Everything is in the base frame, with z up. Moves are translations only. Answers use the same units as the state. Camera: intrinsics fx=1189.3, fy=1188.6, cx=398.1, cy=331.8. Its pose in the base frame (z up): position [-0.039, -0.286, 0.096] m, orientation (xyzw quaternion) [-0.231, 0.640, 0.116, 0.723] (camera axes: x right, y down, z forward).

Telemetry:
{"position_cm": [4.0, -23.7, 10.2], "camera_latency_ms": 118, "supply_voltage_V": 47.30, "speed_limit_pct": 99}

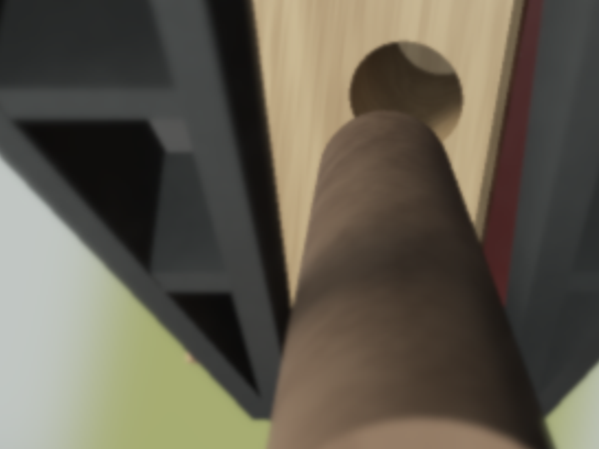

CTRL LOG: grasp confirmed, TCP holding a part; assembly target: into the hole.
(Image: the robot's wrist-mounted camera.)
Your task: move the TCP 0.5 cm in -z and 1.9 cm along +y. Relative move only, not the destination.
[0.0, 1.9, -0.5]
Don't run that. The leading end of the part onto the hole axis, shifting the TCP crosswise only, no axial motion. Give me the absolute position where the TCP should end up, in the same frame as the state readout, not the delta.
[4.0, -23.7, 10.4]
